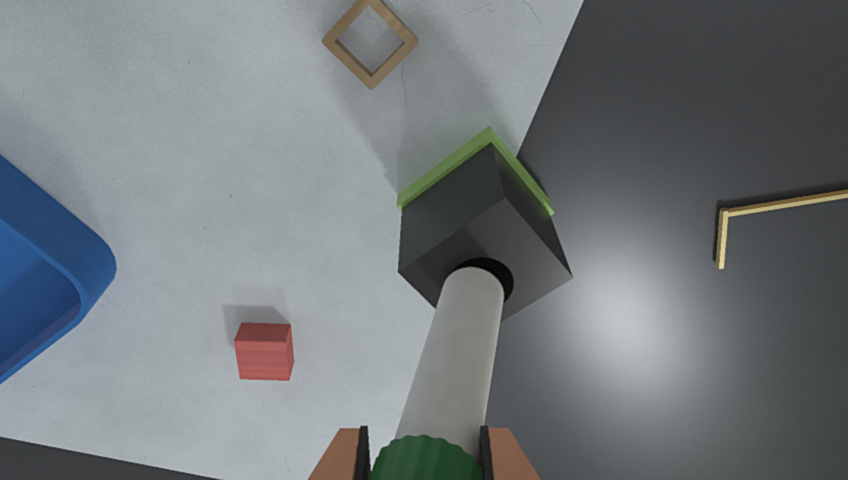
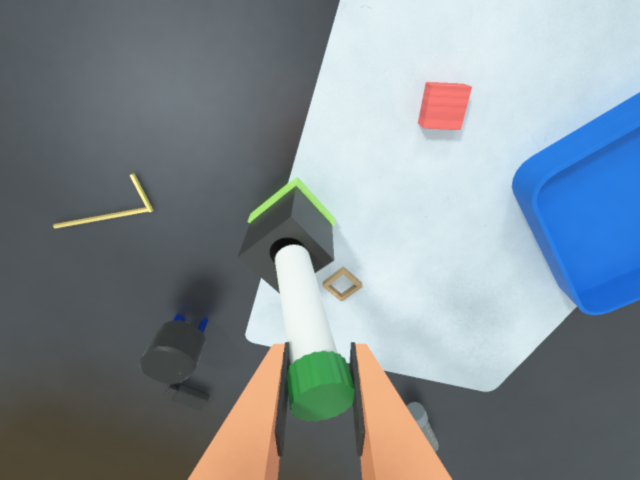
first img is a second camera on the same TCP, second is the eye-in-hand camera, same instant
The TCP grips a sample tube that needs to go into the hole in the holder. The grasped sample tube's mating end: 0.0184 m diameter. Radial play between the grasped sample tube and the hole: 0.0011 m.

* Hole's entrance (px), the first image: (480, 285)
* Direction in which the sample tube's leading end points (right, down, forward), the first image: [0.20, -0.47, 0.86]
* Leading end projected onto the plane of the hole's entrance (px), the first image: (472, 284)
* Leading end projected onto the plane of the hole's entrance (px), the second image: (292, 253)
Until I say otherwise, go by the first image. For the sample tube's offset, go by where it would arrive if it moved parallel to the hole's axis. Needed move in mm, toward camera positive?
-1 mm
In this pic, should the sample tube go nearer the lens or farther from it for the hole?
Farther
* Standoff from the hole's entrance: 4 mm
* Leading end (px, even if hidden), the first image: (473, 292)
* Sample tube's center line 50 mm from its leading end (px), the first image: (445, 409)
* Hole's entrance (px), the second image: (288, 253)
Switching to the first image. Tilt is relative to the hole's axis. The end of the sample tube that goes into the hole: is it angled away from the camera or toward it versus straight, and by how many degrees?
Away from the camera, 5°
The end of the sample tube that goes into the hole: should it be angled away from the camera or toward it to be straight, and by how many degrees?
Toward the camera, 5°
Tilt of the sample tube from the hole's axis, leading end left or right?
Right
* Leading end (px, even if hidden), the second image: (292, 258)
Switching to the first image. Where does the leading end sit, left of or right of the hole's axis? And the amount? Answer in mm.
Left, 2 mm
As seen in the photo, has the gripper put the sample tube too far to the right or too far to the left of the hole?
It has put it too far to the left.
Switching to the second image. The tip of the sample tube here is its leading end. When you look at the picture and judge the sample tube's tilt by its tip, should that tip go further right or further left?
The tip should go further right.
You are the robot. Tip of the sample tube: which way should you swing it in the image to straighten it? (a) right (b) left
a
